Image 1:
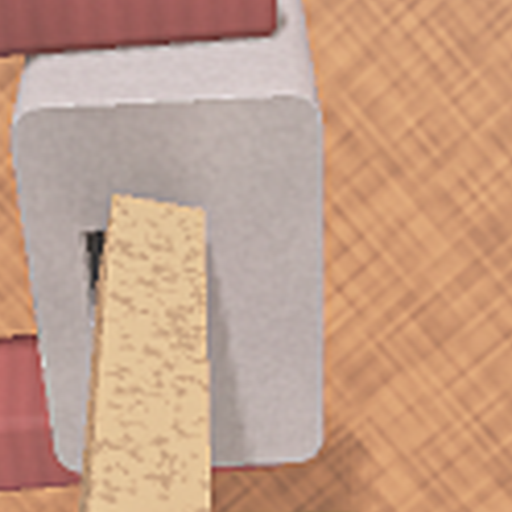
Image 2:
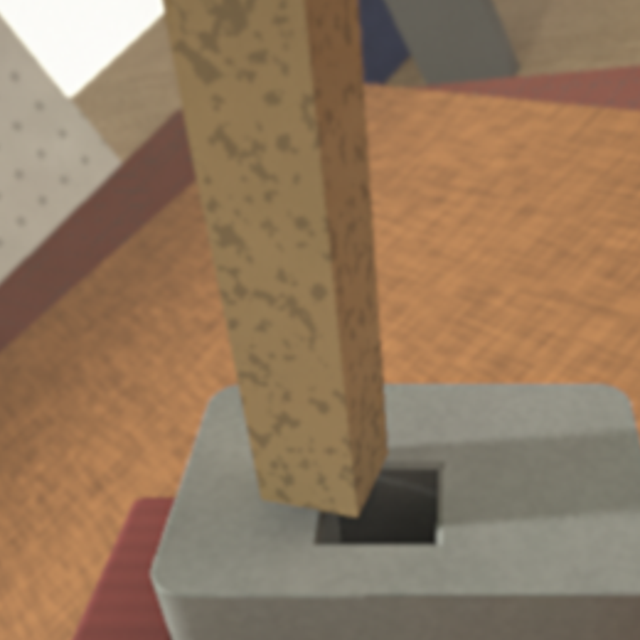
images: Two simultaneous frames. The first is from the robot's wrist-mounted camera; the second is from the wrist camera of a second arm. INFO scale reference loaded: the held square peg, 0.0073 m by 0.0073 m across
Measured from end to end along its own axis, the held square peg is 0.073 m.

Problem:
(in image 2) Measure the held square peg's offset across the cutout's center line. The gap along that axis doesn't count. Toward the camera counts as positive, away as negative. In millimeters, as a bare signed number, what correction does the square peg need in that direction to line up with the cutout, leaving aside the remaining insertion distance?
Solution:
1.8
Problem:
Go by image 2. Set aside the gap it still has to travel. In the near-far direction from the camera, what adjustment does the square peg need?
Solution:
Move it nearer the camera.
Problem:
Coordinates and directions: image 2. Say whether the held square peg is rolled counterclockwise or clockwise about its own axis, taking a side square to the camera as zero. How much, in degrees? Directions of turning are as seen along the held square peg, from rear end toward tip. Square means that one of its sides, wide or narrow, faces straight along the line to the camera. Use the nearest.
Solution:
Clockwise, 25°
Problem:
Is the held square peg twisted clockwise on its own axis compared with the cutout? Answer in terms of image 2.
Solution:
Yes
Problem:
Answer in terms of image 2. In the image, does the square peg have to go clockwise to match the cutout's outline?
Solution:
No.
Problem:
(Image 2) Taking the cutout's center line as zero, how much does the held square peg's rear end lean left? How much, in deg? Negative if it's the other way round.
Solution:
0
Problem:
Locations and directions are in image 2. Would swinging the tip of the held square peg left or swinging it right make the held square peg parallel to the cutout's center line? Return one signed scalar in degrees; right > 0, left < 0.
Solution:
0
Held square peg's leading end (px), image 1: (150, 241)
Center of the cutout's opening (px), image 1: (140, 276)
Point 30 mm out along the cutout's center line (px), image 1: (130, 505)
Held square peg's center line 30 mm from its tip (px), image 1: (142, 469)
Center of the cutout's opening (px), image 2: (381, 501)
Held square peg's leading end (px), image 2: (326, 477)
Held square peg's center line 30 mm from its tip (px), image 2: (269, 39)
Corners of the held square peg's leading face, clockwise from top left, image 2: (299, 440), (388, 454), (357, 518), (261, 501)
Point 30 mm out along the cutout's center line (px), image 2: (348, 74)
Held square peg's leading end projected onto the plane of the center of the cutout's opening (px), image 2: (328, 491)
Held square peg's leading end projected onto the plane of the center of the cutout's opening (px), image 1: (150, 232)
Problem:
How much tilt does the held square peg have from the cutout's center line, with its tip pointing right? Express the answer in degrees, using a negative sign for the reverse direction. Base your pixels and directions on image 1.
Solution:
0
